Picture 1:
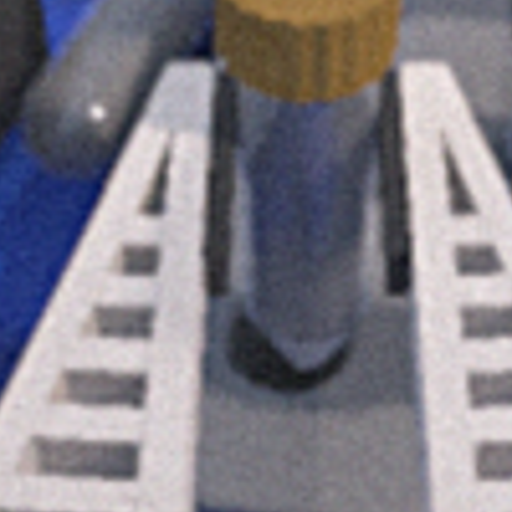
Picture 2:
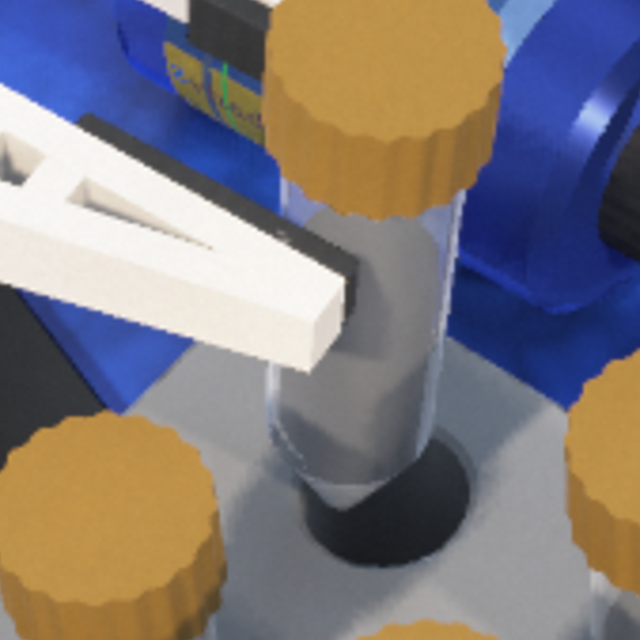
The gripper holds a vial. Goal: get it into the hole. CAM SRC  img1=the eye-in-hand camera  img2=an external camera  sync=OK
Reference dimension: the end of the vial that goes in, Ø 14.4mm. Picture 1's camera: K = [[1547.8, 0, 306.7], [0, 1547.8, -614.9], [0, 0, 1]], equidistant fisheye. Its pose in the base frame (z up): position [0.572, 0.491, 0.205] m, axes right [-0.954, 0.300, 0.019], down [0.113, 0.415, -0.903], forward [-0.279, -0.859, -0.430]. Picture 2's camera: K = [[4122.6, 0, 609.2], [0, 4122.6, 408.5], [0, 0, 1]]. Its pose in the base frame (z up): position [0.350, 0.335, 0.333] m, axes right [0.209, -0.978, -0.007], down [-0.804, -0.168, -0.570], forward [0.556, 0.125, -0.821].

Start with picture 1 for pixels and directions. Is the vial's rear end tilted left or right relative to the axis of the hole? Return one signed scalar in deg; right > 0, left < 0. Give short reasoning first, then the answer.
Tip at (307, 358)
50 mm back along its center line: (307, 74)
If it were straight, that would be at (317, 119)
The difference has a component of 11.2 px left
At about 10.2 px/mm, that's 11.2 / 10.2 = 1.1 mm
Its rear end leans asin(1.1 / 50) = 1° that way, so its tip points right
=> -1

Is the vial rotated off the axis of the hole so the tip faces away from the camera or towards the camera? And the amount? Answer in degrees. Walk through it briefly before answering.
If it were straight, the vial would be seen about 29° from end-on
It's seen about 35° from end-on
Its rear end leans 35 - 29 = 6° away from the camera, so its tip points towards the camera
=> 6° towards

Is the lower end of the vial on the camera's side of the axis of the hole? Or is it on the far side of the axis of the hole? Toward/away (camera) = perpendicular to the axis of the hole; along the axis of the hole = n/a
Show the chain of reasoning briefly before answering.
Picture 1: tip at (307, 358), hole at (289, 338)
Picture 2: tip at (341, 491), hole at (384, 490)
Let g be the gap along the axis, d the offset away from picture 1's camera, and s the offset to the right in picture 1
s ≈ 2.2 mm
In picture 1 it looks -2.5 mm out along the axis: 0.49 g + 0.87 d - 0.01 s = -2.5
In picture 2 it looks 0.3 mm out along the axis: 0.56 g - 0.5 d - 0.66 s = 0.3
Solving: g = 0.4 mm, d = -3.1 mm
=> Camera's side
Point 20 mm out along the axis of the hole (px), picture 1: (291, 254)
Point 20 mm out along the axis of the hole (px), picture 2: (371, 358)
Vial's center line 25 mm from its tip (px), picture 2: (357, 336)
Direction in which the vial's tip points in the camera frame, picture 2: [-0.11, 0.53, 0.84]
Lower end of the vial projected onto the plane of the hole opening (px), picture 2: (341, 493)
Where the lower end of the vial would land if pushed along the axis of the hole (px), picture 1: (307, 359)
